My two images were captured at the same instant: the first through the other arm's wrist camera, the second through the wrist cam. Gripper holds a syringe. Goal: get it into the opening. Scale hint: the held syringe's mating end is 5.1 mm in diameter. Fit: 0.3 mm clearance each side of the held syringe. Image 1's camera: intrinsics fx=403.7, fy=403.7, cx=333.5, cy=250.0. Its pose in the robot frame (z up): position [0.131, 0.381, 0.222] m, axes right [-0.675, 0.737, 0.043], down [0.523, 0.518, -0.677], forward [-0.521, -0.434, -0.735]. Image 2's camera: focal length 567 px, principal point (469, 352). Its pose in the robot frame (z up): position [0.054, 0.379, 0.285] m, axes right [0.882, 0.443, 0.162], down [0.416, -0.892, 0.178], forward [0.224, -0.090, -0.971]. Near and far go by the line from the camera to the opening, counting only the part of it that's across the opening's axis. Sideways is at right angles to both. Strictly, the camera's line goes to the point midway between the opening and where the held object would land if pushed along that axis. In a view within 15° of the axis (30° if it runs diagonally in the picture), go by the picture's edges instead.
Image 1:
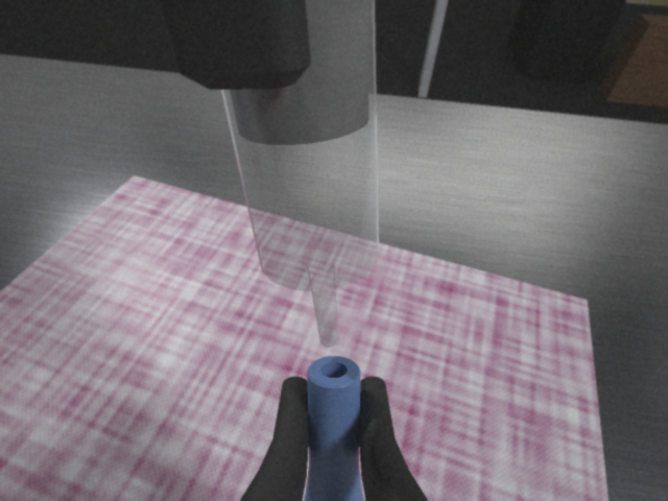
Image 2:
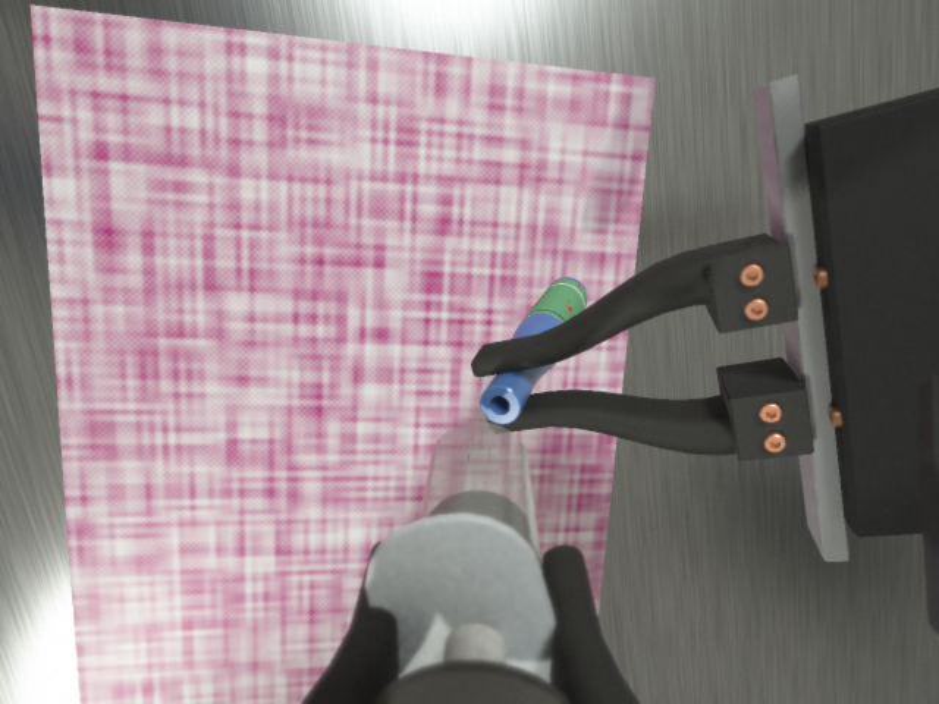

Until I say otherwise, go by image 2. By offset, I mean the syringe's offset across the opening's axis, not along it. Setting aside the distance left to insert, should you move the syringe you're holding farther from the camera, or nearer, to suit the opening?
Nearer
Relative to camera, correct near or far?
Near
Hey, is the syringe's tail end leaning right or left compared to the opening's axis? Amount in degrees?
14.3° right
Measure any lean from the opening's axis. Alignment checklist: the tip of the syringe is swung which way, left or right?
left
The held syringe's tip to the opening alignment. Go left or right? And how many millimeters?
3 mm right
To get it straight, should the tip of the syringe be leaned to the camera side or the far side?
Lean it 7.9° to the camera side.
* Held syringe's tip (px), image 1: (329, 340)
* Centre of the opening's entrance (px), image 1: (333, 369)
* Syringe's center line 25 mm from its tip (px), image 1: (318, 244)
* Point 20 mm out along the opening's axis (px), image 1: (333, 281)
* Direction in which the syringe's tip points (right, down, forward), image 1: [0.08, 0.83, 0.56]
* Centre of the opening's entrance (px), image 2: (499, 405)
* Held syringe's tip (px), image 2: (480, 417)
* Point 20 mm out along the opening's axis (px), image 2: (477, 441)
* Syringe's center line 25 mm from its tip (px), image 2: (478, 469)
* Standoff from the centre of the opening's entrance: 4 mm
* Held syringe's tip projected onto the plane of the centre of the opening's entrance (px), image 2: (484, 411)
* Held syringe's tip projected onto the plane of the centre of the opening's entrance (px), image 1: (329, 357)
